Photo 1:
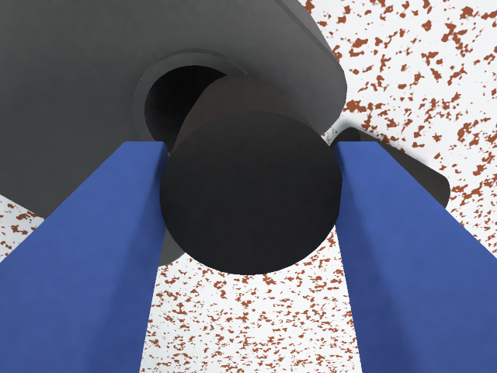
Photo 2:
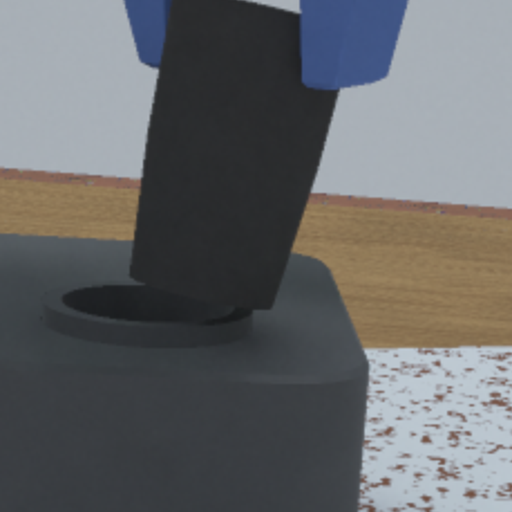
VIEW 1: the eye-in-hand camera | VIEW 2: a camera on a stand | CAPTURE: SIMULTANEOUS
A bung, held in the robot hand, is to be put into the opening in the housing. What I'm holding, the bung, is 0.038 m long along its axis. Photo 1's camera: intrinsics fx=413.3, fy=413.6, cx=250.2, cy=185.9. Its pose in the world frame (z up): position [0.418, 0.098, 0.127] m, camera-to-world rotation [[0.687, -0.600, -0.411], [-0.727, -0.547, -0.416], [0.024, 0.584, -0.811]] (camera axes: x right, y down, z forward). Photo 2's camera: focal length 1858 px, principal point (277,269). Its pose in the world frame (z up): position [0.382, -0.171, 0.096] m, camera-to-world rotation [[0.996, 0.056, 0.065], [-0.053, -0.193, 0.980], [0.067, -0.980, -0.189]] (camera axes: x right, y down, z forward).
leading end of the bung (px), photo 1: (239,120)
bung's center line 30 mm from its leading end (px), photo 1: (248,176)
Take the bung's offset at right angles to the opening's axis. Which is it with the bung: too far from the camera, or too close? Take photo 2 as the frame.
Too close to the camera, 6.0 mm.
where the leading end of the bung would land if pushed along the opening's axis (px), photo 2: (199,315)
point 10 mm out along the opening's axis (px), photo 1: (194,139)
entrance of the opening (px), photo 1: (197,117)
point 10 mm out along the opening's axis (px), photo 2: (152,230)
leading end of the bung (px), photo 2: (200,291)
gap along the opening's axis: 3.2 mm
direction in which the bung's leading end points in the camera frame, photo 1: [-0.07, -0.43, 0.90]
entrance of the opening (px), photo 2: (148,302)
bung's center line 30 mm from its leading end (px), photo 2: (251,68)
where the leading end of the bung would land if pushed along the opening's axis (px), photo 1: (239,113)
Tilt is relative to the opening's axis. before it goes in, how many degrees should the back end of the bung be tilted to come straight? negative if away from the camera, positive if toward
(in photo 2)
+5°
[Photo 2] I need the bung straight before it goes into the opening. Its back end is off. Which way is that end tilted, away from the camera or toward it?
Away from the camera.
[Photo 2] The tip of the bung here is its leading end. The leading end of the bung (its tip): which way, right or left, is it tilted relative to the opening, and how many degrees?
Left, 9°
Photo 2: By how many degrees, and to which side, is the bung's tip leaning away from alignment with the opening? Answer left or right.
9 degrees, left
